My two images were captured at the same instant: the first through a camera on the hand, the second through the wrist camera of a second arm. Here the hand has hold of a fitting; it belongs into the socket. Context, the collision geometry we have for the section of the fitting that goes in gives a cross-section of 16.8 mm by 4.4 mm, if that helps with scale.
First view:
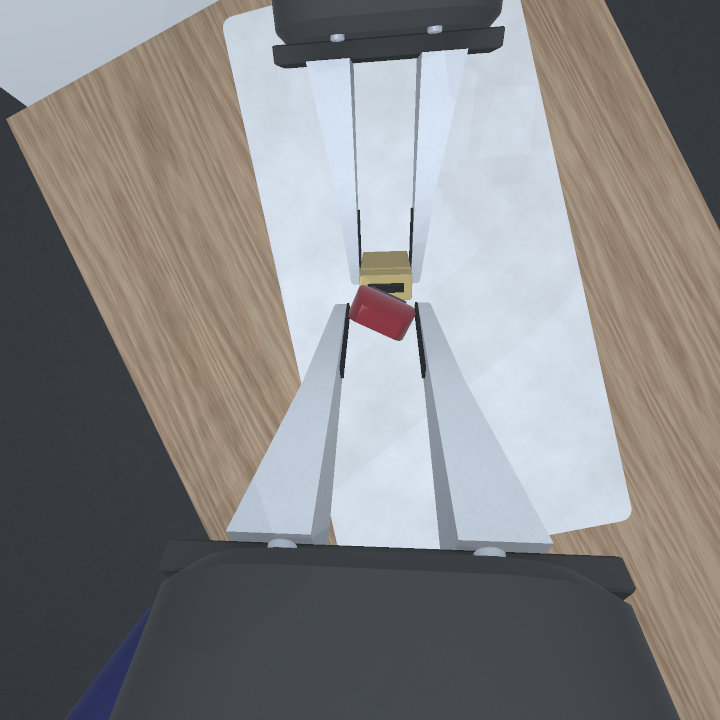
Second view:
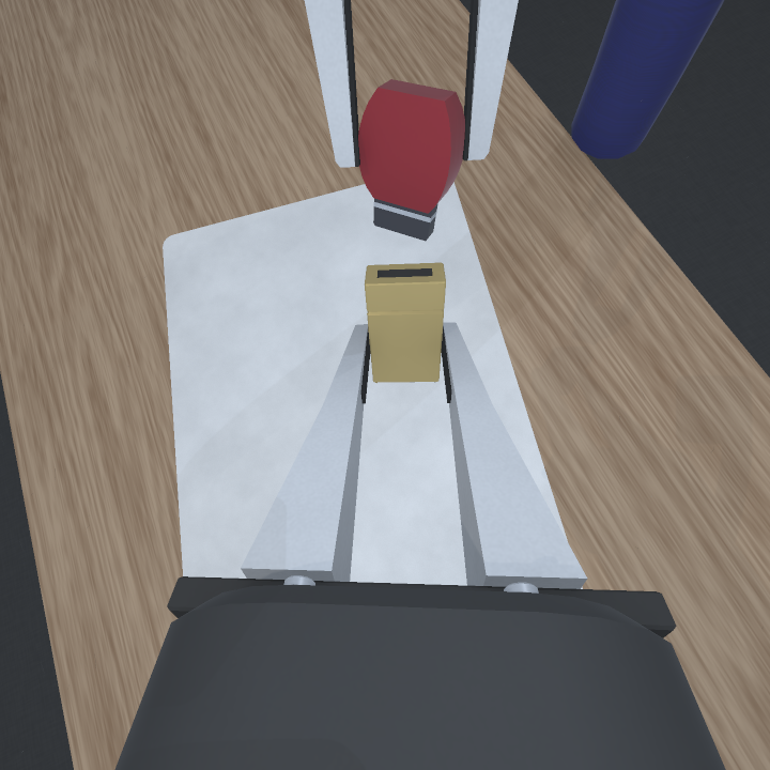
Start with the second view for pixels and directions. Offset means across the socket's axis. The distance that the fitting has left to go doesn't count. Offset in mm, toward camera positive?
0.8 mm

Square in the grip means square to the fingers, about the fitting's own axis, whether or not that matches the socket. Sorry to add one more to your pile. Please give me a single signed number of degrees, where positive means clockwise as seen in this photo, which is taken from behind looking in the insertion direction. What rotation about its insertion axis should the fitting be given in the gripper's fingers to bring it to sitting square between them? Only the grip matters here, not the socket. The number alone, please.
-25

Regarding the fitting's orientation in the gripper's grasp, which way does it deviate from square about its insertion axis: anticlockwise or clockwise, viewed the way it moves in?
Clockwise

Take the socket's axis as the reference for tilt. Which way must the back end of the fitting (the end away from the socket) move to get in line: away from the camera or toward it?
Away from the camera

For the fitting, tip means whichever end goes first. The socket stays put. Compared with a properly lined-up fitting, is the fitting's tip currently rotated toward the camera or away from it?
The tip is rotated 6° away from the camera.

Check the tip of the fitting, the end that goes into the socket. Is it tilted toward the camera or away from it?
Away from it

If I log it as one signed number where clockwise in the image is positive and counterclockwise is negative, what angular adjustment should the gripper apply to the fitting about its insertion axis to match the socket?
-24°

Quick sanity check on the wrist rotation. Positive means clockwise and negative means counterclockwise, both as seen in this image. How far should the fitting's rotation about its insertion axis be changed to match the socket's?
-24°

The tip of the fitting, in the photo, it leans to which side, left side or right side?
left

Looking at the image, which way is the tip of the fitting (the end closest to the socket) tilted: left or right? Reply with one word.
left
